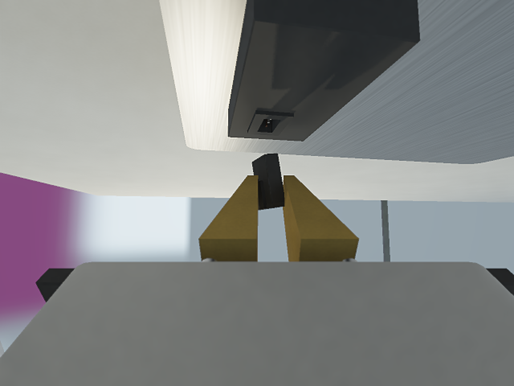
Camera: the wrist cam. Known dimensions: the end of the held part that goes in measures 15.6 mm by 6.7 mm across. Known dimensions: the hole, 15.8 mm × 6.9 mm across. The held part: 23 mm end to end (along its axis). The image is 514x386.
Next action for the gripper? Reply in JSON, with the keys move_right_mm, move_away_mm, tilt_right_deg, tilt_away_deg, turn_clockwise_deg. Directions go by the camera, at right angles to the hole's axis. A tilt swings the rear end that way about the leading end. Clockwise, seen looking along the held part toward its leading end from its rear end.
{"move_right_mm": 1.9, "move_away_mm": -8.9, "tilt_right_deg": -9, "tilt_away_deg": -3, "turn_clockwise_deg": -12}
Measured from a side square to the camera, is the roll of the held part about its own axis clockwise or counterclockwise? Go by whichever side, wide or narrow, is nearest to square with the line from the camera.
Clockwise
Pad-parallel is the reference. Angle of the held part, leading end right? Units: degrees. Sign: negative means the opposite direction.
-9
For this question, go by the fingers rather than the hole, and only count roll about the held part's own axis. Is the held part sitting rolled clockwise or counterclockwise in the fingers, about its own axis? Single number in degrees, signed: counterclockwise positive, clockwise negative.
-23
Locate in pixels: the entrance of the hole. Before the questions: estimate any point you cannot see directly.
[268, 126]
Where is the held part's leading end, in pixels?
[264, 157]
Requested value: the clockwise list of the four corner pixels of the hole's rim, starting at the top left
[264, 118], [281, 119], [272, 132], [257, 131]
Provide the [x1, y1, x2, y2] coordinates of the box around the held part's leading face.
[251, 152, 278, 161]
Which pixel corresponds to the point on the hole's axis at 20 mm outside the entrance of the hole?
[268, 173]
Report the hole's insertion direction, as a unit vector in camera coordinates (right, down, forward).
[0.00, -0.99, 0.10]
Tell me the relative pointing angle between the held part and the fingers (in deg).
59 degrees
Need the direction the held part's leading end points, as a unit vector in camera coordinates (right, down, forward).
[-0.15, -0.99, 0.06]
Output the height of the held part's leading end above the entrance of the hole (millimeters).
11.3 mm
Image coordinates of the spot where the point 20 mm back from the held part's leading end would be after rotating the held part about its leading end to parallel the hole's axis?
[264, 202]
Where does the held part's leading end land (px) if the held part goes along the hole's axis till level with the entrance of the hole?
[264, 133]
